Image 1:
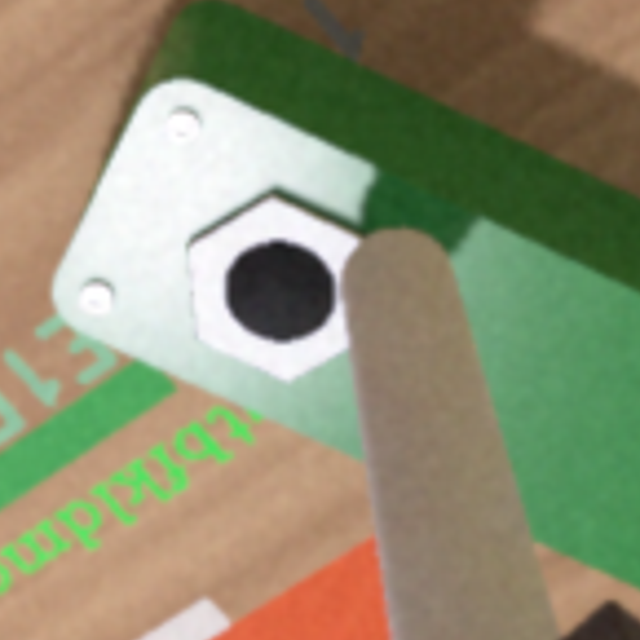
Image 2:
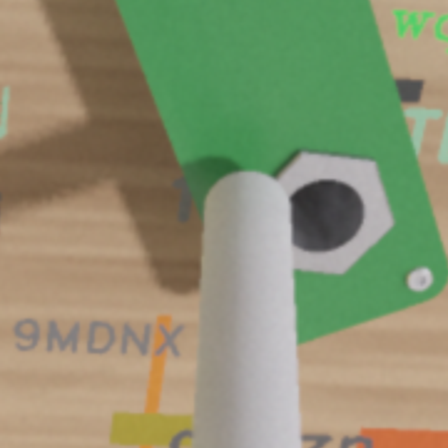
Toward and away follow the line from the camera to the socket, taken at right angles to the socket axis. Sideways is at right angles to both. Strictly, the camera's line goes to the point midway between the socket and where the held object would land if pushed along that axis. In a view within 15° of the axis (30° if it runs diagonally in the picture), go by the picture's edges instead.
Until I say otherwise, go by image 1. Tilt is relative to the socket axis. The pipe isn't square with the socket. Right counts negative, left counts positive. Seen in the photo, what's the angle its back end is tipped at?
-6°

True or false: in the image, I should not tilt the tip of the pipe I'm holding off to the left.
True

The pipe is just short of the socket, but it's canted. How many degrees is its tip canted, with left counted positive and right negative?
+6°

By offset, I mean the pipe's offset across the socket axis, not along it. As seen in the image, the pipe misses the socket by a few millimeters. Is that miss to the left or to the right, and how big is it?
To the right, 13.2 mm

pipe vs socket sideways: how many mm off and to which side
13.2 mm, right

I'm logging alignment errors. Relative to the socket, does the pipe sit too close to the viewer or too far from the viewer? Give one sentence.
It sits too close to the viewer.

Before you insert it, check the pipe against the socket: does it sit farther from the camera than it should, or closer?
Closer

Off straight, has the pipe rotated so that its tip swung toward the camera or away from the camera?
Away from the camera

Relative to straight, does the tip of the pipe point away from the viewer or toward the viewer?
away

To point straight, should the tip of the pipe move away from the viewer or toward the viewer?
toward
